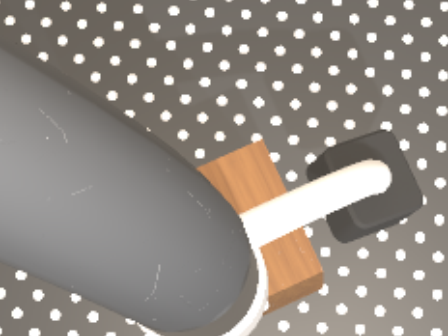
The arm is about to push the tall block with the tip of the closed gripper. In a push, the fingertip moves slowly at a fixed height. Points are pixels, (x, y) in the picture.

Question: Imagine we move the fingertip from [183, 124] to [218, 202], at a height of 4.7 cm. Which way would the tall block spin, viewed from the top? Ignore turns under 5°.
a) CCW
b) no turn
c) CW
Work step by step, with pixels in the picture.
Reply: In the picture, it goes mostly down.
The center of mass is at [261, 231].
The push's line passes left of the center of mass.
Pushing down, left of the center of mass, turns it counterclockwise.
Answer: a
